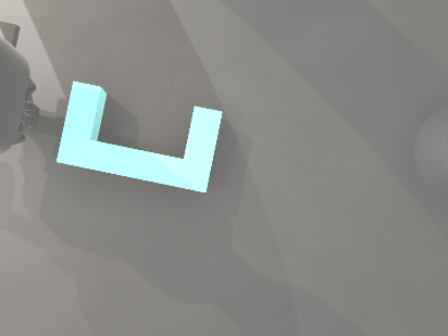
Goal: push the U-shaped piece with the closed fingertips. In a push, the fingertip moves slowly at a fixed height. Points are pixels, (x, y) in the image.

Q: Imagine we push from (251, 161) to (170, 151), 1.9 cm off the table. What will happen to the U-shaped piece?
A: It slides along with almost no turn.

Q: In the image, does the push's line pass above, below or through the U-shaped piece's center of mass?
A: Through it

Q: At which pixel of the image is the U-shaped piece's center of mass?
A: (139, 147)
